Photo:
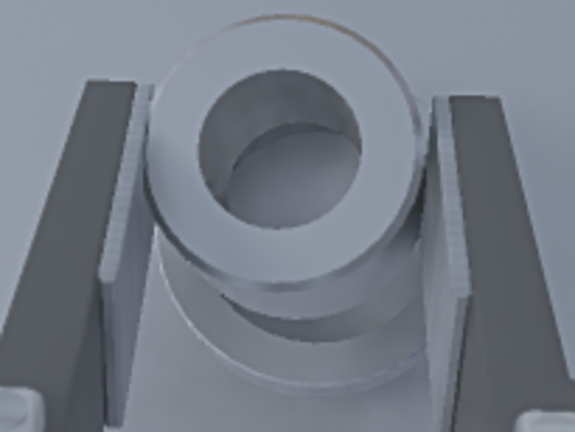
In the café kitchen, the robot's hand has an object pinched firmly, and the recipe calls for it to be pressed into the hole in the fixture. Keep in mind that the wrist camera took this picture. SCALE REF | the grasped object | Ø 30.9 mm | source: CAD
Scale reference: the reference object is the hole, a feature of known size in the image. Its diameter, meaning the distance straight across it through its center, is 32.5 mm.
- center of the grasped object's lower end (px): [299, 192]
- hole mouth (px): [317, 221]
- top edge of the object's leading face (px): [298, 70]
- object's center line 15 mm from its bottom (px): [286, 164]
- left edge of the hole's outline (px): [196, 222]
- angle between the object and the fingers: 47°
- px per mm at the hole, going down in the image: 7.3
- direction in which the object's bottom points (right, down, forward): [0.12, 0.22, 0.97]
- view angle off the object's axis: 13°
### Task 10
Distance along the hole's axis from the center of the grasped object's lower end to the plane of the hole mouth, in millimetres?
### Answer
Can't tell exactly when looking along the axis: probably 2 to 24 mm. A side view would settle it.
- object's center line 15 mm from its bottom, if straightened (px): [297, 164]
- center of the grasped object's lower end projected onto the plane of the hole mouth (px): [301, 223]
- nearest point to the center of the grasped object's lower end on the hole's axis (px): [316, 190]
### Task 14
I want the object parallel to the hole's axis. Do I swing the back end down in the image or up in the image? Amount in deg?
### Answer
0°
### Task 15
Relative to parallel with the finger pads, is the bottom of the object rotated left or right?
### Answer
right
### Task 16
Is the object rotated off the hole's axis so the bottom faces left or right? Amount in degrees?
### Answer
4° right
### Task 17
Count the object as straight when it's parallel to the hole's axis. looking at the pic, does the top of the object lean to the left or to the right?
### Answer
left
